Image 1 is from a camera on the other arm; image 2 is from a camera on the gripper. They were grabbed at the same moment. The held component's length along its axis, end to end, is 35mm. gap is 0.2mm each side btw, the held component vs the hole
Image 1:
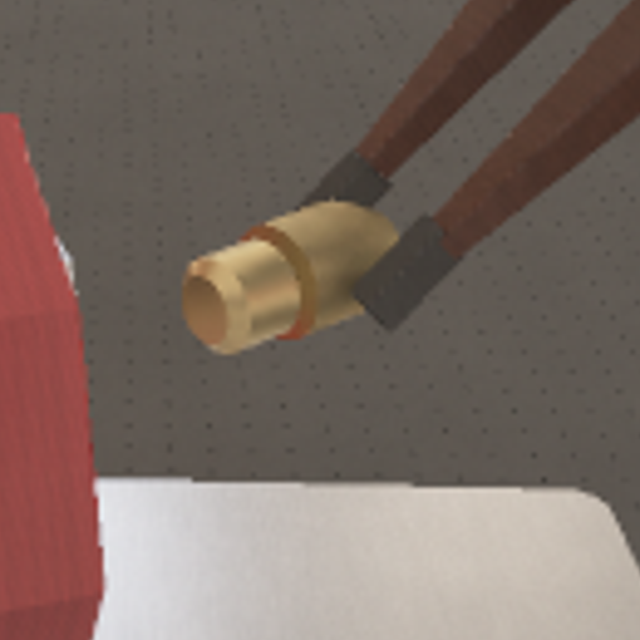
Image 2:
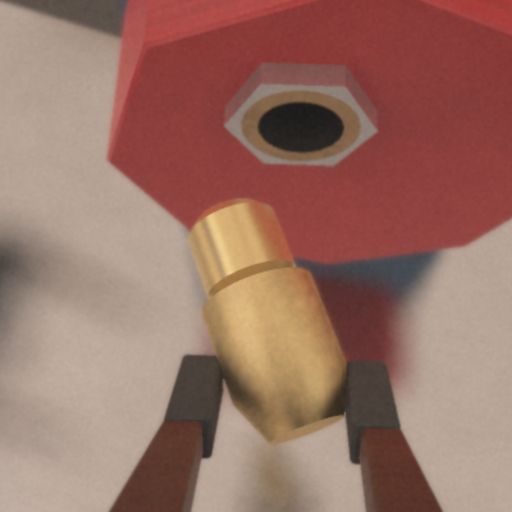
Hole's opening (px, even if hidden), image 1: (57, 309)
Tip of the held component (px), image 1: (204, 310)
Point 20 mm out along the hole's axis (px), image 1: (188, 292)
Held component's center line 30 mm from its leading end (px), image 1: (349, 253)
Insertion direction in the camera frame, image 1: [-0.95, 0.09, -0.29]
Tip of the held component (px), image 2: (227, 216)
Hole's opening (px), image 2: (300, 128)
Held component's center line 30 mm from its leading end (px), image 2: (293, 394)
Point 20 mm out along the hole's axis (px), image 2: (297, 237)
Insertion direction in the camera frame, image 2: [0.04, -0.95, 0.29]
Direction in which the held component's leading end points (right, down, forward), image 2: [-0.34, -0.90, 0.26]
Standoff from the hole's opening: 0.018 m
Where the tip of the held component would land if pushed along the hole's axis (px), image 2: (234, 115)
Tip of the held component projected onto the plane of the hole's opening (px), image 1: (79, 327)
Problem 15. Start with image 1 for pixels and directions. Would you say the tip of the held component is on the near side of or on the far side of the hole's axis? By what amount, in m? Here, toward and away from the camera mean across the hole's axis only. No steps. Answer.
Near side, 0.011 m
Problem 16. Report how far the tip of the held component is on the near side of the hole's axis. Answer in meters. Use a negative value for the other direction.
0.011
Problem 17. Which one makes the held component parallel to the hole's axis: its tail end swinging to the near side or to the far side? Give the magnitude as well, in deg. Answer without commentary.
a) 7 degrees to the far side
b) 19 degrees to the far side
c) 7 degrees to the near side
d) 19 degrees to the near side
d
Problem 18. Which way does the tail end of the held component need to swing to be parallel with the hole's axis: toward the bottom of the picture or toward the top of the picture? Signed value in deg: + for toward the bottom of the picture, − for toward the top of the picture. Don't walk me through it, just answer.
10
